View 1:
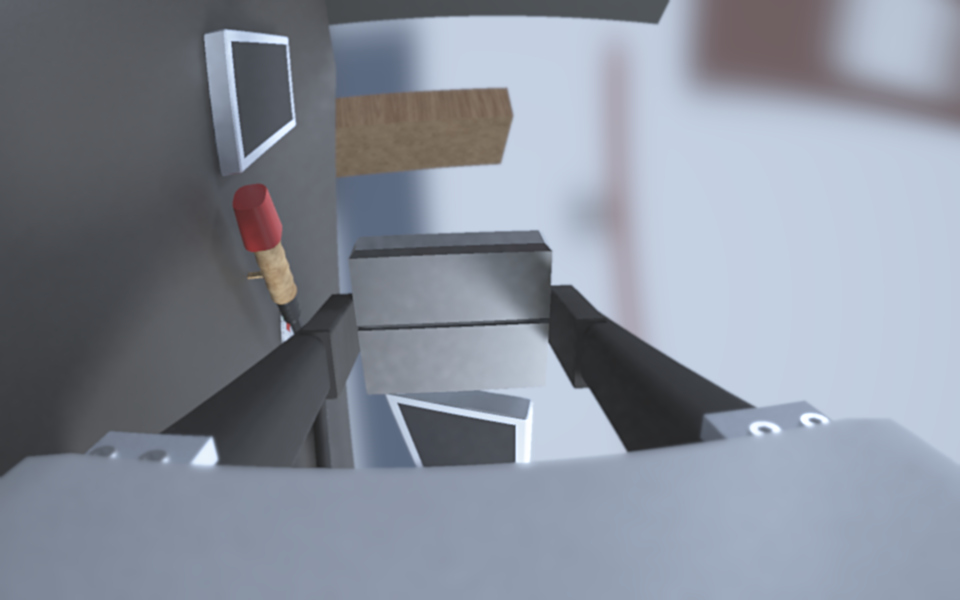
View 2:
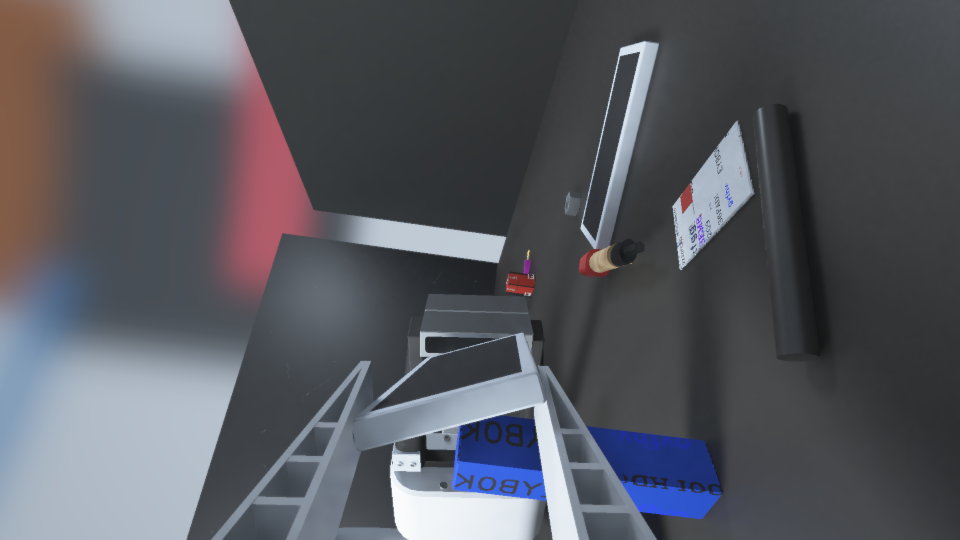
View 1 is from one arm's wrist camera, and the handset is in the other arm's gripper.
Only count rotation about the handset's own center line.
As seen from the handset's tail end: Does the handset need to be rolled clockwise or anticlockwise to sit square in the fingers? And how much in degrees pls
17° clockwise
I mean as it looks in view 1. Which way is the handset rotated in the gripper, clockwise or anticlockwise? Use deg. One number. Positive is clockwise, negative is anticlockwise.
17
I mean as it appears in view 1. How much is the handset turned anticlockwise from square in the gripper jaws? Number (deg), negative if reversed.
-17
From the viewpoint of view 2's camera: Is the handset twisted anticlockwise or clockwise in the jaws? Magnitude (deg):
17° anticlockwise
